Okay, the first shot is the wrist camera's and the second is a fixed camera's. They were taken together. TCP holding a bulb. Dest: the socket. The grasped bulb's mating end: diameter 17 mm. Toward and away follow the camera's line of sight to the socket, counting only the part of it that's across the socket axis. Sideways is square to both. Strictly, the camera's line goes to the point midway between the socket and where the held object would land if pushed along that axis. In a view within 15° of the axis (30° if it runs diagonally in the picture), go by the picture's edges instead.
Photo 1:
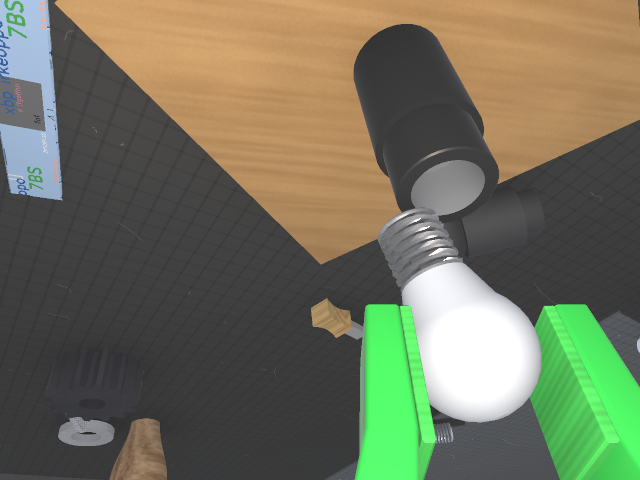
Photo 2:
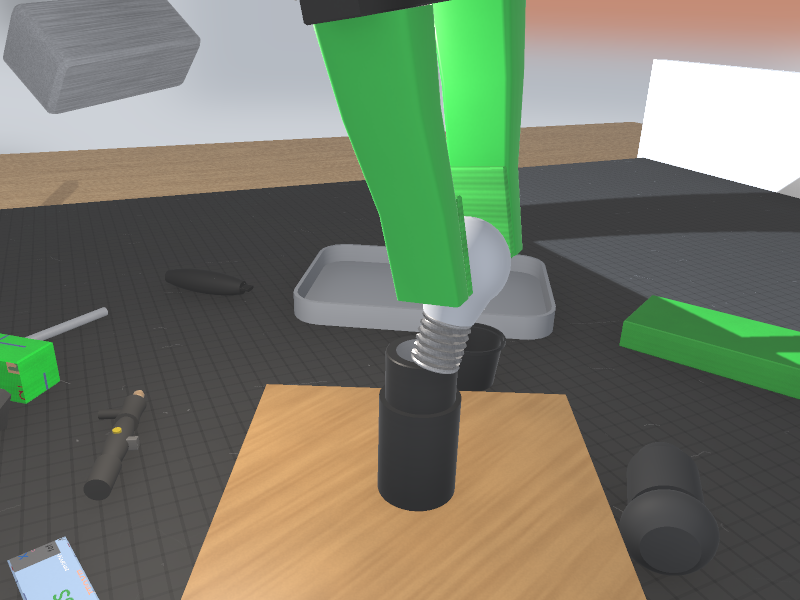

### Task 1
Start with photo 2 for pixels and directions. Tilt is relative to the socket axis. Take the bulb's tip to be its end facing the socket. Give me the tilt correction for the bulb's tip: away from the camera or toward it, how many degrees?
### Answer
Away from the camera, 7°
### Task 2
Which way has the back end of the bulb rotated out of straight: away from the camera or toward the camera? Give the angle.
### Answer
Away from the camera, 7°
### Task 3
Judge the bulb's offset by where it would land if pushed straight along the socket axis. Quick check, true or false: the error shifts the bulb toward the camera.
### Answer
True
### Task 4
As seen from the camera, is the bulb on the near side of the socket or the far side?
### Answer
near
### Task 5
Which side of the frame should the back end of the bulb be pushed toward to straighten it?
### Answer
Left
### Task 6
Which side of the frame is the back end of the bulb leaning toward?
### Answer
Right
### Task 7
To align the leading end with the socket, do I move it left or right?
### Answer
left
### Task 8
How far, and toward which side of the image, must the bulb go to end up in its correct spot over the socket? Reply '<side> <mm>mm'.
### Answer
left 4.3mm
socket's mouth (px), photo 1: [447, 189]
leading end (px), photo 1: [406, 226]
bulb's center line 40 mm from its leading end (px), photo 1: [480, 372]
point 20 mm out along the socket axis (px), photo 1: [472, 250]
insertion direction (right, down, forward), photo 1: [-0.10, -0.74, 0.66]
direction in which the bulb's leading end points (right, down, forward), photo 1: [-0.31, -0.80, 0.52]
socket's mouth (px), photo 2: [422, 350]
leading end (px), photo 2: [434, 363]
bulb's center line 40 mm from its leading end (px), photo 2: [468, 248]
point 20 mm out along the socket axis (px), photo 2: [424, 297]
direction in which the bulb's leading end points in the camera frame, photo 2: [-0.26, 0.92, 0.29]
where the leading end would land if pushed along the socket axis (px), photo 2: [434, 369]
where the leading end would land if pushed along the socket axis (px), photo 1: [404, 220]
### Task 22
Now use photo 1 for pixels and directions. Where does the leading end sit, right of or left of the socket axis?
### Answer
left
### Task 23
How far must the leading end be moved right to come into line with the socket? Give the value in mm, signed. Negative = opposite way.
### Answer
12.6
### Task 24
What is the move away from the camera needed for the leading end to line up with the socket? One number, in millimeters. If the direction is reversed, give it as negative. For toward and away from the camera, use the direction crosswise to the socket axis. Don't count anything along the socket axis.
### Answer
-5.6
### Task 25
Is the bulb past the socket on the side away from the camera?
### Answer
Yes
